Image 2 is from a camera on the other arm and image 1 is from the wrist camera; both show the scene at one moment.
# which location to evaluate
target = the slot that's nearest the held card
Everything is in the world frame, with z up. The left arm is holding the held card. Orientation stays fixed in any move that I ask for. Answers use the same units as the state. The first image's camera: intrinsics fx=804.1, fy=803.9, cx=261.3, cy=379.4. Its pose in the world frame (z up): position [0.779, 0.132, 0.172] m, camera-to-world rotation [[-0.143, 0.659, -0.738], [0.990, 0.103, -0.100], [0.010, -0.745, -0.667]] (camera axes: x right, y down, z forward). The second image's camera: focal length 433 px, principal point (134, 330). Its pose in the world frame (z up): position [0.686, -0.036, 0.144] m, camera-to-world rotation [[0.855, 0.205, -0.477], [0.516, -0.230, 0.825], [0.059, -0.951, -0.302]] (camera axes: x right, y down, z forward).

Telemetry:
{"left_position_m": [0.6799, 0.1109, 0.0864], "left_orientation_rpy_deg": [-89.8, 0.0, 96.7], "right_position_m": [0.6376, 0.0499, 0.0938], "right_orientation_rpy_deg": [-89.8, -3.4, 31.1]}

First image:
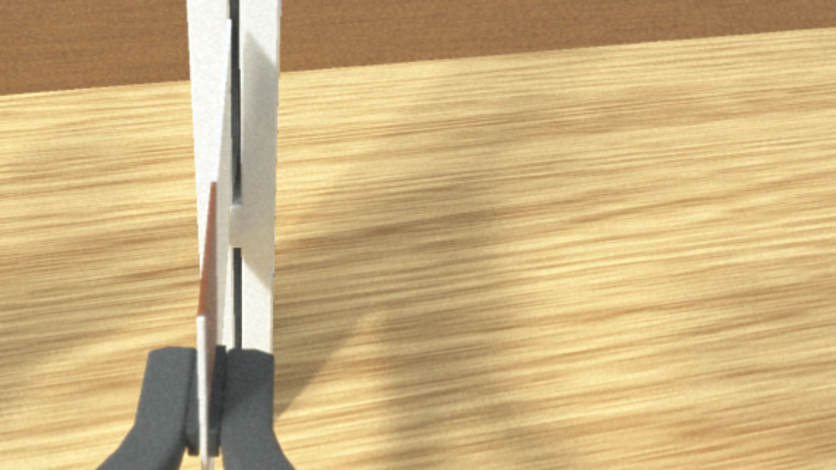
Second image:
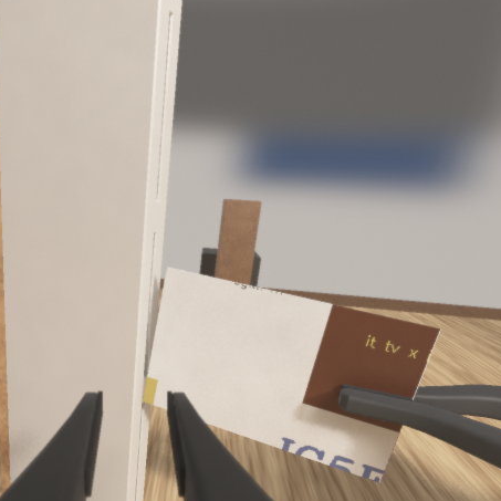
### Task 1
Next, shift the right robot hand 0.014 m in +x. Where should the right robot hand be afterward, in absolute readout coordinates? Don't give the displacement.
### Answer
[0.6516, 0.0499, 0.0938]
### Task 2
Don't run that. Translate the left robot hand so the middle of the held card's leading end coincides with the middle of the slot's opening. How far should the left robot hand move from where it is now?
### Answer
[-0.0033, 0.0012, 0.0102]
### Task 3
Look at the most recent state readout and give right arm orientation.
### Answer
[-89.8, -3.4, 31.1]
